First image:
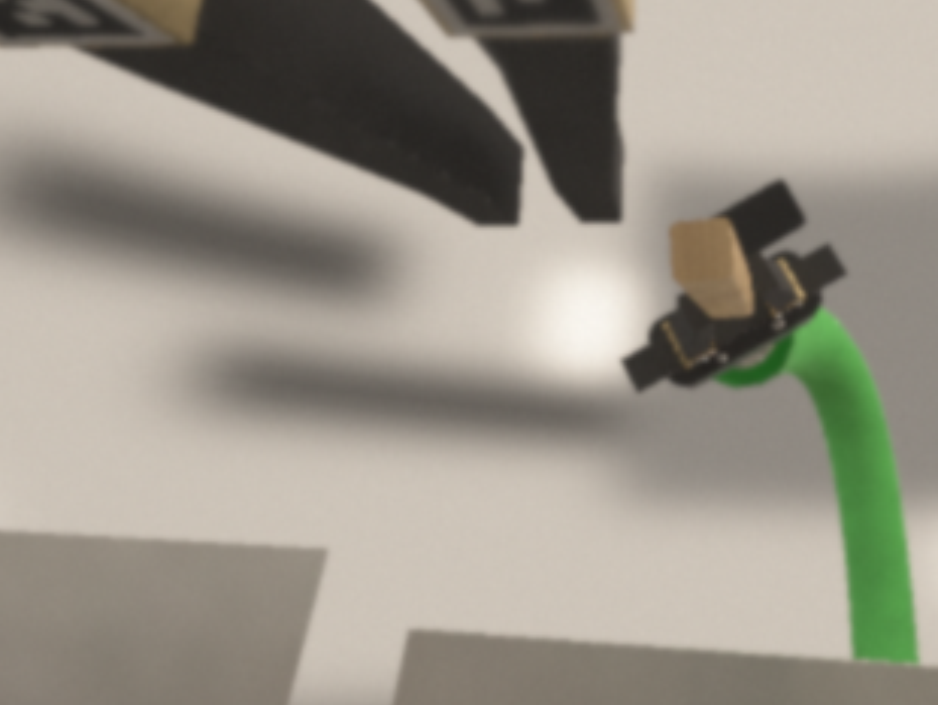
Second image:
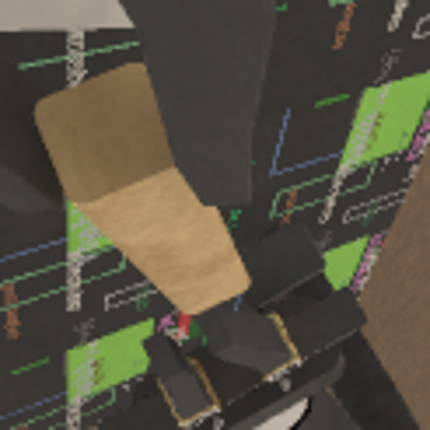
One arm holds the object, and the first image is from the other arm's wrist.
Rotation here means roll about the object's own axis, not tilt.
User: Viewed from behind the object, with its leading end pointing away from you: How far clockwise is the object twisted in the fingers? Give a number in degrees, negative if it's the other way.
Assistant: -25
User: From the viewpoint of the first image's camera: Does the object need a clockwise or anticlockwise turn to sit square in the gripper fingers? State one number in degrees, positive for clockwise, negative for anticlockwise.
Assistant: -25
